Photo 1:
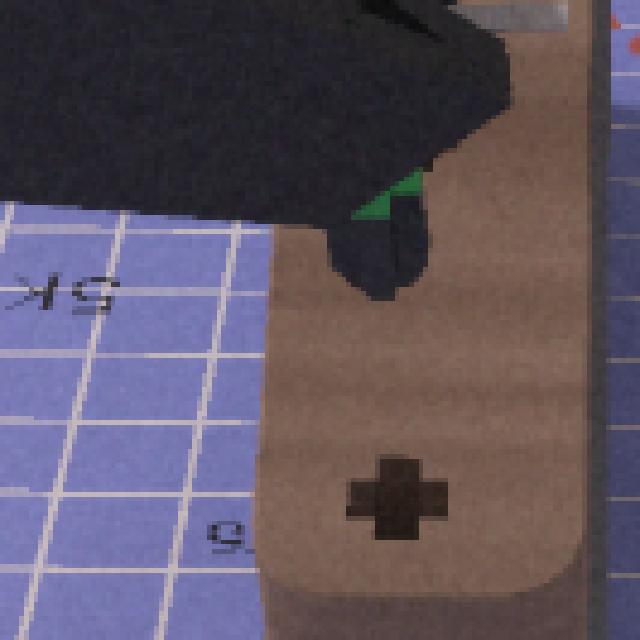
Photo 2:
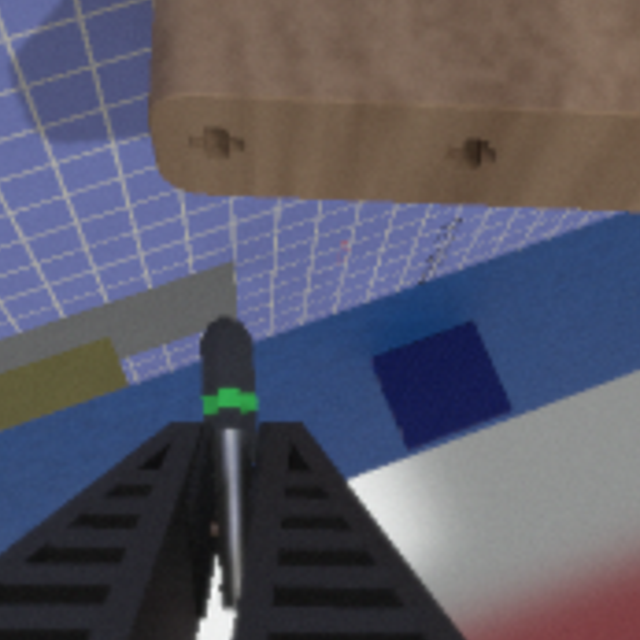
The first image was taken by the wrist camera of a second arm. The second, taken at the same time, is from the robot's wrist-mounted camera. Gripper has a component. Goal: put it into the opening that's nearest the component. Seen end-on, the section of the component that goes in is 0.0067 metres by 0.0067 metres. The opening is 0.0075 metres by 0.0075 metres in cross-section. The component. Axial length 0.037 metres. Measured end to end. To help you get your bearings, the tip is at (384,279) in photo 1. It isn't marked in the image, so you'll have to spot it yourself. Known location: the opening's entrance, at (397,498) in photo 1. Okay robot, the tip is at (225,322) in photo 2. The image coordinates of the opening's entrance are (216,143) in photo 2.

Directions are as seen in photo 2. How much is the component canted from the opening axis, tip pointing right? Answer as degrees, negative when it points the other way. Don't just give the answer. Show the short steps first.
Tip at (225,322)
30 mm back along its center line: (237,548)
If it were straight, that would be at (218,550)
The difference has a component of 18.8 px right
At about 8.1 px/mm, that's 18.8 / 8.1 = 2.3 mm
Its back end leans asin(2.3 / 30) = 4° that way, so its tip points left
=> -4
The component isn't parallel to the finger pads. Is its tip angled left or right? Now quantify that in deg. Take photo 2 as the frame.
Left, 5°
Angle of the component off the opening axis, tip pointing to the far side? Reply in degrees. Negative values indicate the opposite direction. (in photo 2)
3
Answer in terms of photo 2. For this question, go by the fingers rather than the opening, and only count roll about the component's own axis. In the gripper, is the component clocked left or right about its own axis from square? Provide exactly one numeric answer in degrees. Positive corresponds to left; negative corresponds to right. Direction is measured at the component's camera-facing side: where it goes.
-4
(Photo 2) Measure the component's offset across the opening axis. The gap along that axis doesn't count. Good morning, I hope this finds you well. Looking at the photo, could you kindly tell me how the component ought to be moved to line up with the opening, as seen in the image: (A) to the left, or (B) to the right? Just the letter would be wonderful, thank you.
A
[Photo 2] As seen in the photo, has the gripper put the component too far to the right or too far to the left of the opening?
It has put it too far to the right.
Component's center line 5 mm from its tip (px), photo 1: (378,232)
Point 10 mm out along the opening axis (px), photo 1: (393,425)
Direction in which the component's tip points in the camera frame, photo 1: [-0.01, 0.66, 0.75]
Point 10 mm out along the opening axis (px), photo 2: (214,211)
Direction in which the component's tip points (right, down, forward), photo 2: [-0.07, -0.97, 0.23]
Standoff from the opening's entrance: 25.7 mm
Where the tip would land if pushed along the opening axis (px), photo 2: (231,143)
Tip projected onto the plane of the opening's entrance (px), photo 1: (397,476)
